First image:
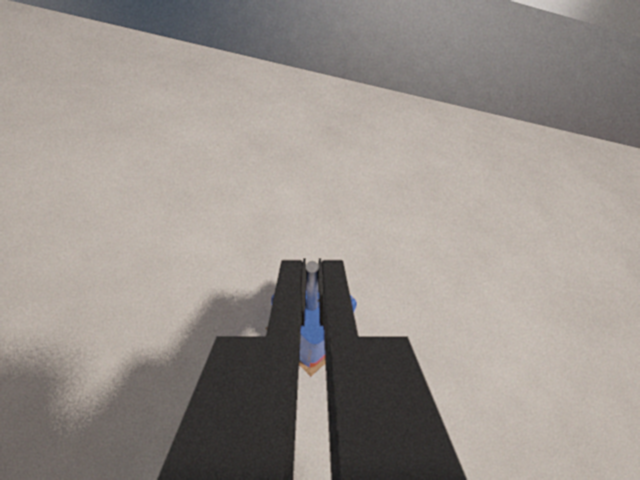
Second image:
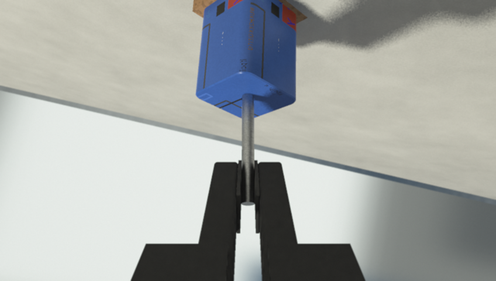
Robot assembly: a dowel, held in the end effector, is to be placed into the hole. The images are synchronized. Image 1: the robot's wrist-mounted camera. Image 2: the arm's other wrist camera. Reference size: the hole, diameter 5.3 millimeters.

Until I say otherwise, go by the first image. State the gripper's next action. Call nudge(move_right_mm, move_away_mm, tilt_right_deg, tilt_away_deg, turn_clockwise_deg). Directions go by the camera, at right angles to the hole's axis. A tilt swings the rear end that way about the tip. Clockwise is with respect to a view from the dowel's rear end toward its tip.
nudge(-0.3, 2.6, 2, 3, 0)
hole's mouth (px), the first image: [312, 300]
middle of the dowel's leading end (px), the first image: [312, 305]
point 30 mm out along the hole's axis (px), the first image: [315, 270]
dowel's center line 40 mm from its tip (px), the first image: [312, 269]
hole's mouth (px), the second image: [248, 99]
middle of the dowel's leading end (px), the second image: [248, 96]
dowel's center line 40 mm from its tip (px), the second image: [248, 197]
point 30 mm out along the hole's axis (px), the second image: [244, 173]
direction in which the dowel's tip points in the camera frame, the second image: [0.00, -0.91, 0.42]
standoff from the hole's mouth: 0.3 mm
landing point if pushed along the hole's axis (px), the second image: [248, 96]
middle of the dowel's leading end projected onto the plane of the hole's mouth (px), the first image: [312, 306]

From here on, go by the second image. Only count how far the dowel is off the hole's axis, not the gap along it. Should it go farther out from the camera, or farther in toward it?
Farther out from the camera, 2.6 mm.

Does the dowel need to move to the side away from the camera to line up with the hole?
Yes

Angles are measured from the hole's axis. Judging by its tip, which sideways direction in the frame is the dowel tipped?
Left

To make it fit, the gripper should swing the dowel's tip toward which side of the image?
Right
